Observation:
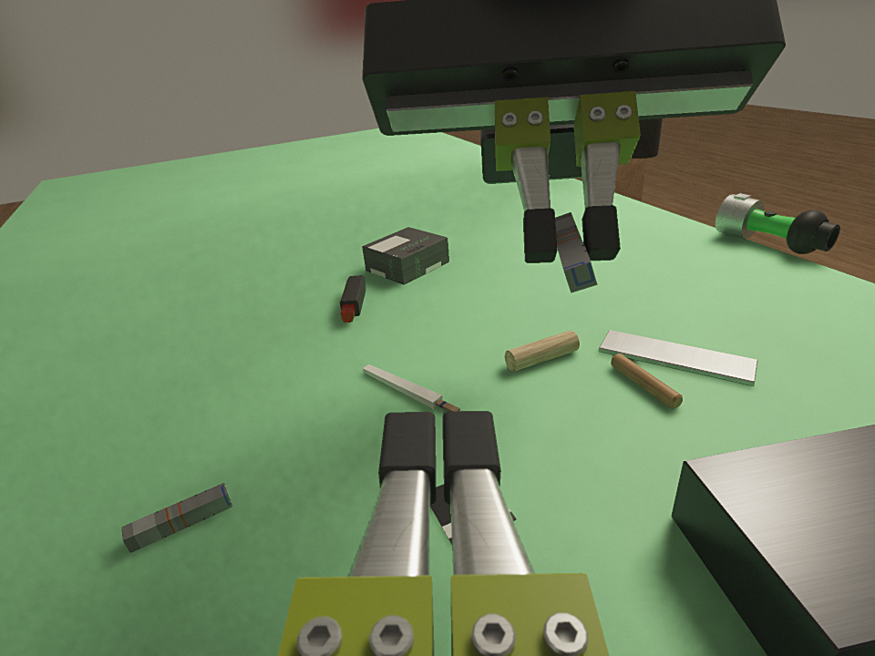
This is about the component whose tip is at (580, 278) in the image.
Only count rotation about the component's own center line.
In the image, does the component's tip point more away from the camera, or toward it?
Toward
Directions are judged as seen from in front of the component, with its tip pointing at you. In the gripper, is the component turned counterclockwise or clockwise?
Counterclockwise
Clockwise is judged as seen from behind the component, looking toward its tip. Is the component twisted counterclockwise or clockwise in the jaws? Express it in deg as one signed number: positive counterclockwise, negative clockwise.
-18
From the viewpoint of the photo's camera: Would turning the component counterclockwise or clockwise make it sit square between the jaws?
Clockwise
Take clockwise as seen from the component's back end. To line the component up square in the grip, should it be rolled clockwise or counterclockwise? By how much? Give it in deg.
18 deg counterclockwise
